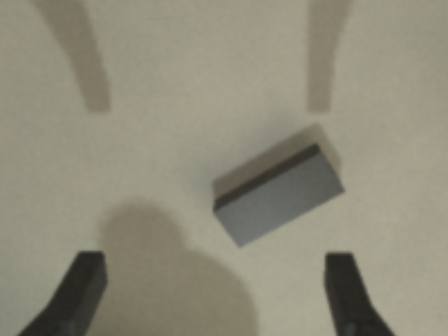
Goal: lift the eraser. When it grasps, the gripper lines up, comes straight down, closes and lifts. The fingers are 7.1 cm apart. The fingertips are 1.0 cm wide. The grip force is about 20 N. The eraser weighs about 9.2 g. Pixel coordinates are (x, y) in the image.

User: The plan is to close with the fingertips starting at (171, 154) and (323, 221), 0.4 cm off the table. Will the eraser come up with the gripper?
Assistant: Yes
